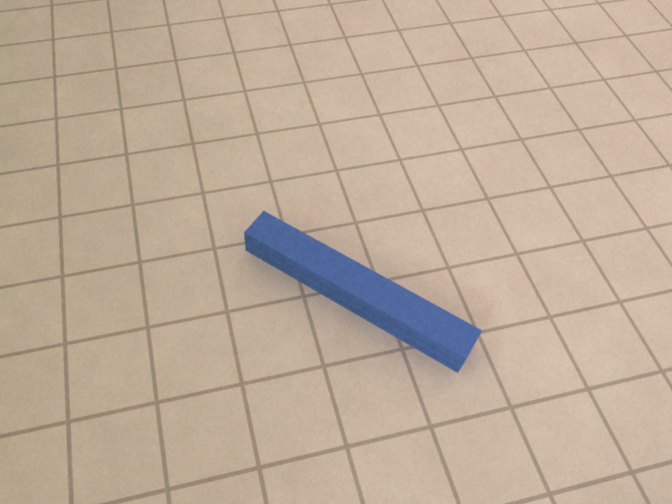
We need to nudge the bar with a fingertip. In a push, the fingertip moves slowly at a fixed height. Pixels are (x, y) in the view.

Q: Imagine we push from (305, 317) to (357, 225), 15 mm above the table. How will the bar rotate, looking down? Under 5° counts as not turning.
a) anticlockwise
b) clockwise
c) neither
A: b
